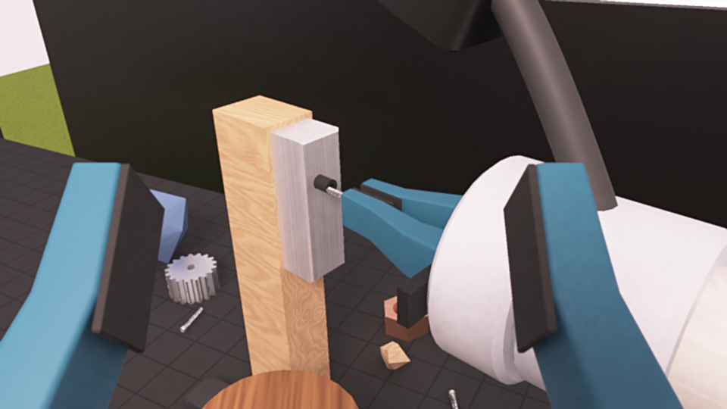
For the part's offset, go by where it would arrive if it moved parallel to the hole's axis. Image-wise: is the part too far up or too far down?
Too far down
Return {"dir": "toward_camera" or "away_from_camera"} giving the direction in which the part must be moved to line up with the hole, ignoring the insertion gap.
{"dir": "away_from_camera"}
